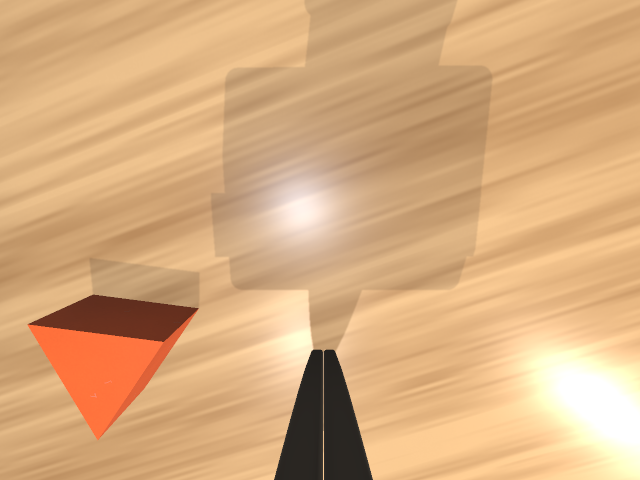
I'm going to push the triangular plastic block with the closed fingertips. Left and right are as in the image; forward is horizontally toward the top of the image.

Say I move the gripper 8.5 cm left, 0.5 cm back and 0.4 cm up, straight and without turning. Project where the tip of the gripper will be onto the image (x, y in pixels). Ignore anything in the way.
(116, 376)

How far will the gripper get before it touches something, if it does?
About 6.0 cm
